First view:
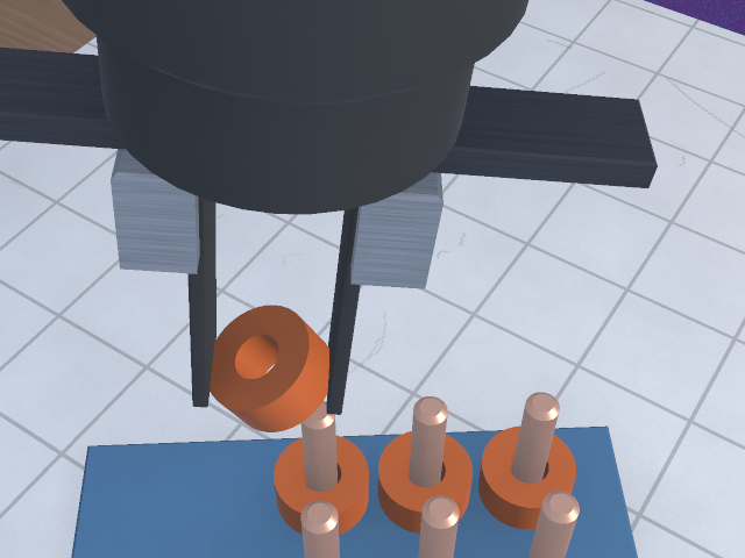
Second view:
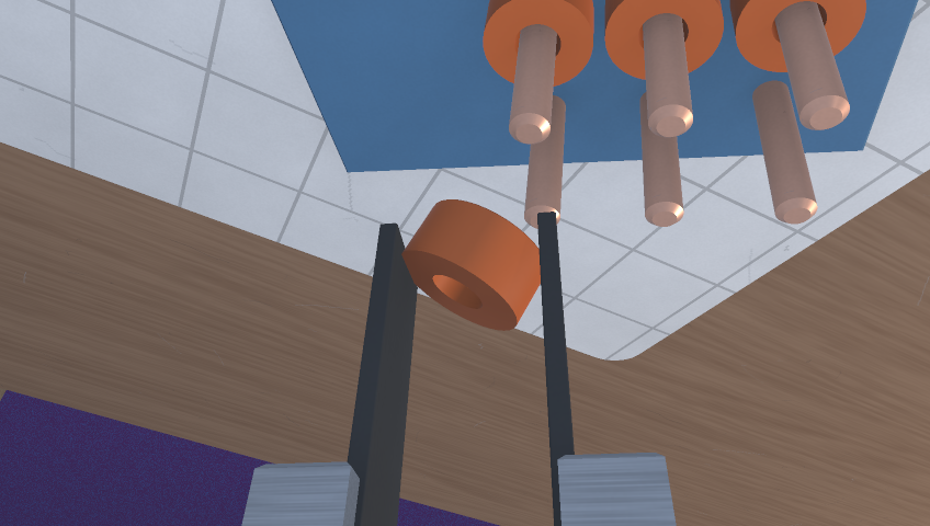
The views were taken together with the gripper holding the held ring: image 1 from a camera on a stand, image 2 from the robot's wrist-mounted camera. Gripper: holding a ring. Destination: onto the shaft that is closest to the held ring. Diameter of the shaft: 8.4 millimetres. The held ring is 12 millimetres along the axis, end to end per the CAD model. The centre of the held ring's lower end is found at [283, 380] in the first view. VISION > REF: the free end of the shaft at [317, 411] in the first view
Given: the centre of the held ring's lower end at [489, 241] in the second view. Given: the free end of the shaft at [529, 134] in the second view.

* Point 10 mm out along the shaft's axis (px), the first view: [316, 387]
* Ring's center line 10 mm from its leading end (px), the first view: [261, 360]
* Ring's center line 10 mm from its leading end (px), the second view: [462, 283]
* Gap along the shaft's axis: 22.2 mm
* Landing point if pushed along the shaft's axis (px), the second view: [499, 158]
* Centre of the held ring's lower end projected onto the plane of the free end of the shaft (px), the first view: [288, 434]
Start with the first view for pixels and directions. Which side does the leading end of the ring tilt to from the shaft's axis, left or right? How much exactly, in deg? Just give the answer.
Right, 25 deg
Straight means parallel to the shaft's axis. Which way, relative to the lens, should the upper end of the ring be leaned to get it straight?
Away from the lens
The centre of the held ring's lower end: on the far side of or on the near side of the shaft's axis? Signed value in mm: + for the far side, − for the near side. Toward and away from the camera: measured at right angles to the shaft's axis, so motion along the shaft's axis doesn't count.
-5.9
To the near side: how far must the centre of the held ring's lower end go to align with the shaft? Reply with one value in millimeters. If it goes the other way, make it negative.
-5.9
